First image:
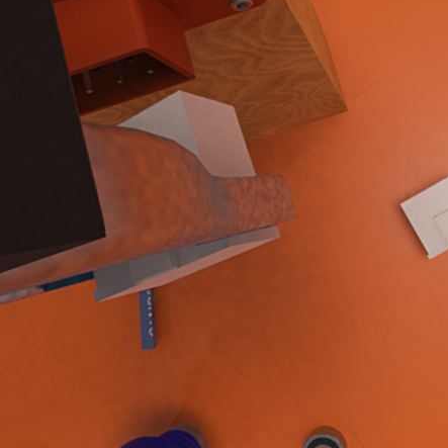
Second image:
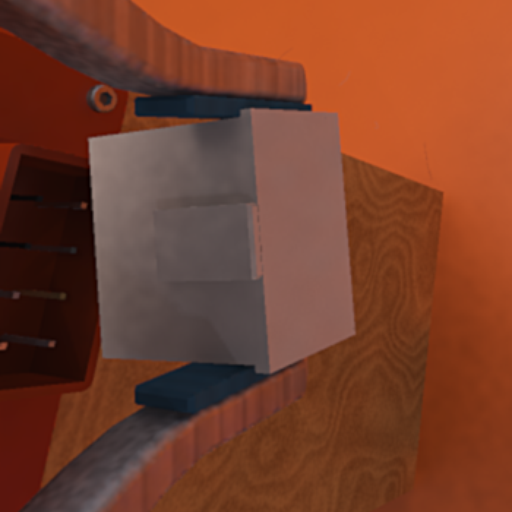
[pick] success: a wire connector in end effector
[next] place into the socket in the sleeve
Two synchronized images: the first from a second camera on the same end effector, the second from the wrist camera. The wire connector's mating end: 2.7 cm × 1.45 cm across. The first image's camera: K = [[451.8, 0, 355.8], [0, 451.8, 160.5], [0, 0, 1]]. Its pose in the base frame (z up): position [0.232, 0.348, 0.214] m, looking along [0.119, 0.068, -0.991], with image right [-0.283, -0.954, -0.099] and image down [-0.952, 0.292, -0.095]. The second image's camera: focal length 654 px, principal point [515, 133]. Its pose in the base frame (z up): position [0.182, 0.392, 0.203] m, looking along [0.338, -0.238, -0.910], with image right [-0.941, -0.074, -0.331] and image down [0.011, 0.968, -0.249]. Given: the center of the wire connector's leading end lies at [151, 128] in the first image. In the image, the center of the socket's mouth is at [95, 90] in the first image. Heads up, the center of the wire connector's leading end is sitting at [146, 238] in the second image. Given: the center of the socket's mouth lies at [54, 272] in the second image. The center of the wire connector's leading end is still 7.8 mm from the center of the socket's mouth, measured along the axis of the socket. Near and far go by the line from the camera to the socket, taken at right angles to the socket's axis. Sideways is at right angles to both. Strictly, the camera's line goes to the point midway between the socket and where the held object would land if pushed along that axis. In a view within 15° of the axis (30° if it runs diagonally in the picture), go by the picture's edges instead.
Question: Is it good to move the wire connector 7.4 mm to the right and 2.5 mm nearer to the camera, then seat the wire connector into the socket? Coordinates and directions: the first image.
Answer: Not yet. That move goes the wrong way. Swing the wire connector's rear end 5.2° further from the camera, pivoting on its leading end. Roll it 14.1° clockwise, as seen from its rear end. Shift the wire connector 7.4 mm to the left and 2.5 mm nearer to the camera. Then push it straight in.
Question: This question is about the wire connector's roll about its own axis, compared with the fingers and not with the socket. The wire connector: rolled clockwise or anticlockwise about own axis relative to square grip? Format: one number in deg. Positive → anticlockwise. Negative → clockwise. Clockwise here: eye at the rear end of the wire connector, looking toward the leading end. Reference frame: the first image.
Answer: 0.2
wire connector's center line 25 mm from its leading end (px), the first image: [188, 258]
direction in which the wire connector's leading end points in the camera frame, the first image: [-0.34, -0.92, 0.19]
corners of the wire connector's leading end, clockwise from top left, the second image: [87, 138], [185, 138], [198, 325], [100, 357]
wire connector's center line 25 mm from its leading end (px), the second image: [295, 231]
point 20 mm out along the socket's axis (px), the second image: [173, 282]
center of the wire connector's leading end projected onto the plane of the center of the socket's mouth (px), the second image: [104, 236]
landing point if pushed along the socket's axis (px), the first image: [141, 89]
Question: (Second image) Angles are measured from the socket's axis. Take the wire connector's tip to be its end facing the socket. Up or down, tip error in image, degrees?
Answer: Down 4.2°
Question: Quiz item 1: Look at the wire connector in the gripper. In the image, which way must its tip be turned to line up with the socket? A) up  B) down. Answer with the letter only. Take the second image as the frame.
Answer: A
